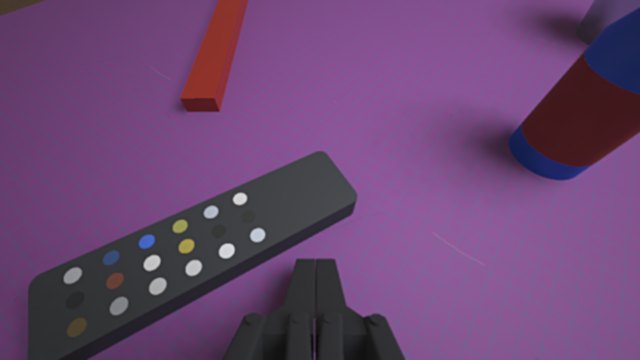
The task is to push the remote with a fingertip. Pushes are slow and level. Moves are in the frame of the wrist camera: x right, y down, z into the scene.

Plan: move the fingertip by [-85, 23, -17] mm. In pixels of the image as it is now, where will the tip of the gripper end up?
[116, 336]

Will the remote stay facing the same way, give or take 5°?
Yes
